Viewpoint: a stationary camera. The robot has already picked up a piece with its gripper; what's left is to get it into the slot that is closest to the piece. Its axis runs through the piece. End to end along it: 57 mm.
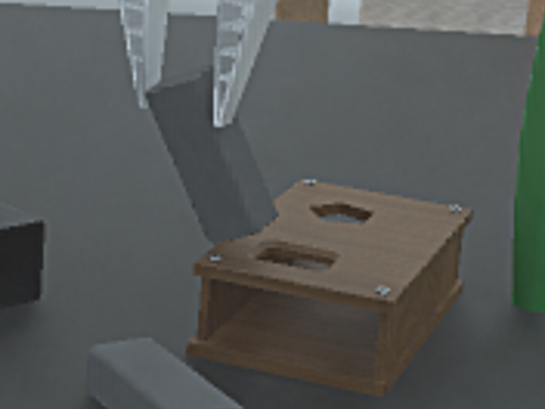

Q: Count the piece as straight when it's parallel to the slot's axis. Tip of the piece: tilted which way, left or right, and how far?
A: 27° to the right

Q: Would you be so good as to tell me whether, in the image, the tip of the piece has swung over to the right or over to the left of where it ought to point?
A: It has swung 27° over to the right.

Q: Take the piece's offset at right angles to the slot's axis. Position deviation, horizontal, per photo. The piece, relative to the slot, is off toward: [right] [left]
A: Left

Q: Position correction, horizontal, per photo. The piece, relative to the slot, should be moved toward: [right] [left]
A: Right
